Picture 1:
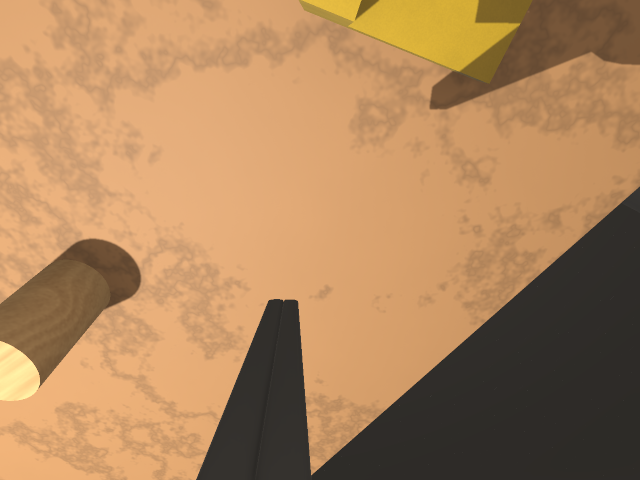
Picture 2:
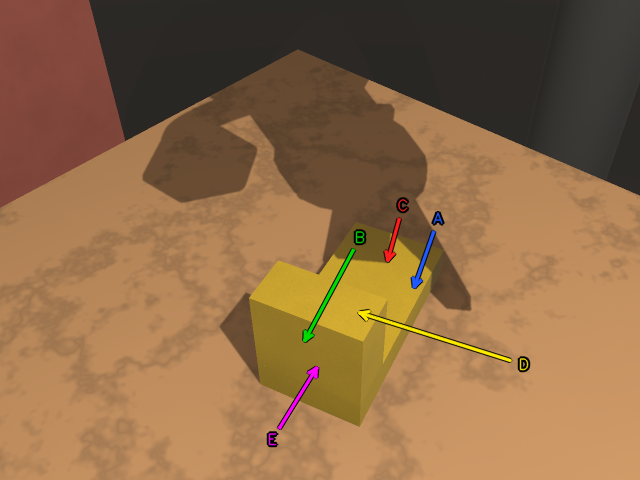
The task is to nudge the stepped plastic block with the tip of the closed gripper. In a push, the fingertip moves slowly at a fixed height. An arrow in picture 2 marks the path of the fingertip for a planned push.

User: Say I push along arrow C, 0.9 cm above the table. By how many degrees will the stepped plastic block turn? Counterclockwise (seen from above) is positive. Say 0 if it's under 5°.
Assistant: 0
